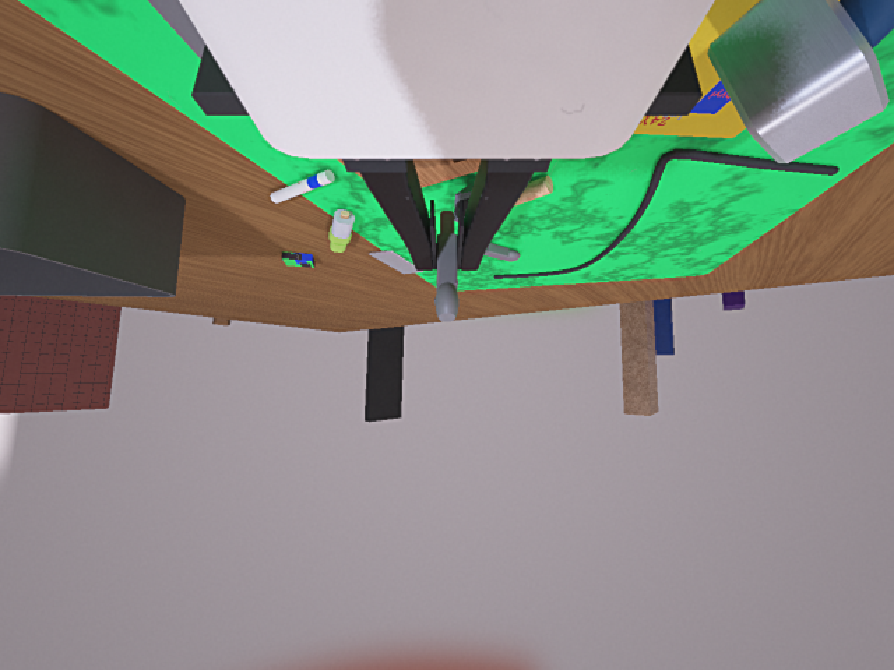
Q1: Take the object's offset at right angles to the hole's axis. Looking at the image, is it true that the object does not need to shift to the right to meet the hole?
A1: No
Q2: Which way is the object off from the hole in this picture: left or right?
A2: left
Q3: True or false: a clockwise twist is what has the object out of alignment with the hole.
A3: True
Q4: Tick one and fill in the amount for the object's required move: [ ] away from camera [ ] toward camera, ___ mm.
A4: Toward camera, 3.6 mm
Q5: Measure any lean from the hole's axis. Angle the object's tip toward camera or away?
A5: toward
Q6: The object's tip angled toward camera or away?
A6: away
